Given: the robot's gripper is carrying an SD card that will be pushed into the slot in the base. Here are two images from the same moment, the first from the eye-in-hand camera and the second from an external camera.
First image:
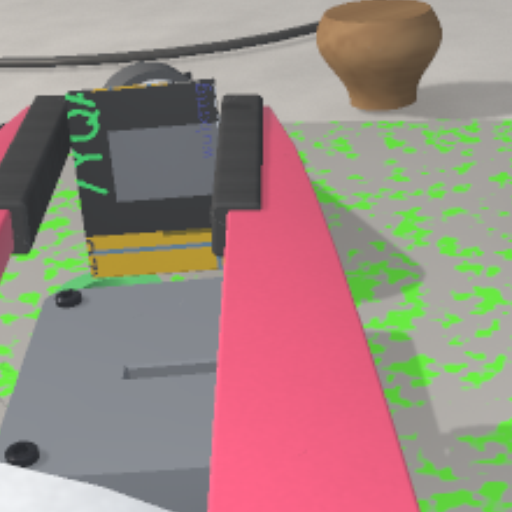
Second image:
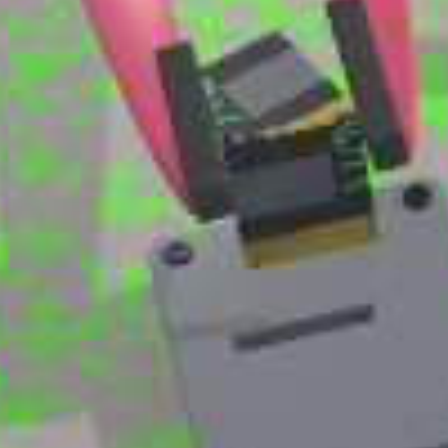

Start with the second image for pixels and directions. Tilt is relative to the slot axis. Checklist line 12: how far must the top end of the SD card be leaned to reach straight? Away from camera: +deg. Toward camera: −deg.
2.6°

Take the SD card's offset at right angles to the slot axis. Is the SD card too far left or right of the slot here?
right

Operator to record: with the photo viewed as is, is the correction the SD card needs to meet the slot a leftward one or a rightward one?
Leftward
